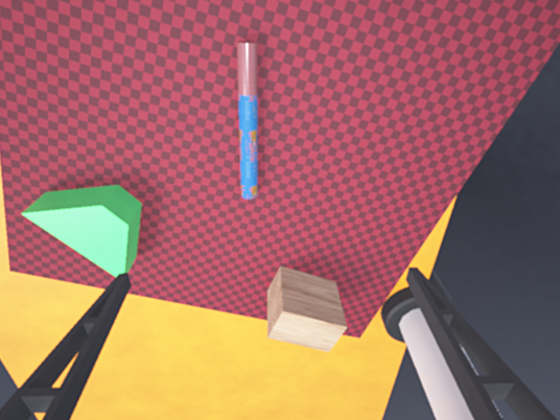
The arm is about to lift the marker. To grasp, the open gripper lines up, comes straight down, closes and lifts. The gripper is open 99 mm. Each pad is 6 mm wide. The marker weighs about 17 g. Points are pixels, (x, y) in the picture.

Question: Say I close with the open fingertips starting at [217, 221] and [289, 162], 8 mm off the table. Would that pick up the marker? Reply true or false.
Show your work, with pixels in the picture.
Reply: Way in: clear.
The fingers overlap it by 8 mm from their tips.
They meet a corner or a slope.
That's too steep for friction to hold.
Answer: false
